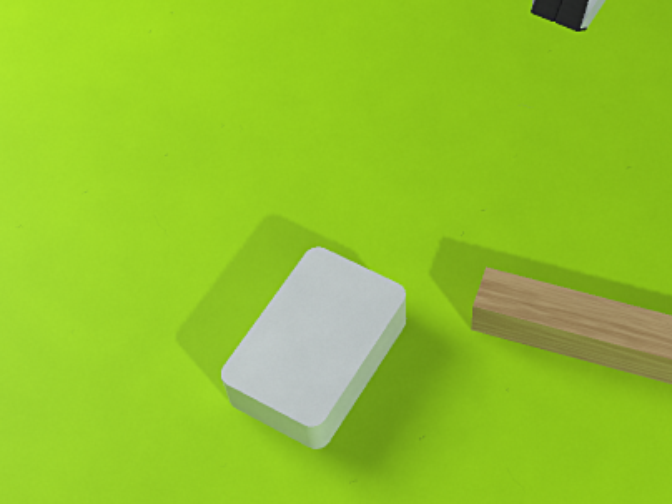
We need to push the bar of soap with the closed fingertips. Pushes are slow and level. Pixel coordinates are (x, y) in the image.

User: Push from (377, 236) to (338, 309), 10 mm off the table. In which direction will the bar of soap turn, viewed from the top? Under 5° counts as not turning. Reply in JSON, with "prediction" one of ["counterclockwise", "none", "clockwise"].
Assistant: {"prediction": "none"}
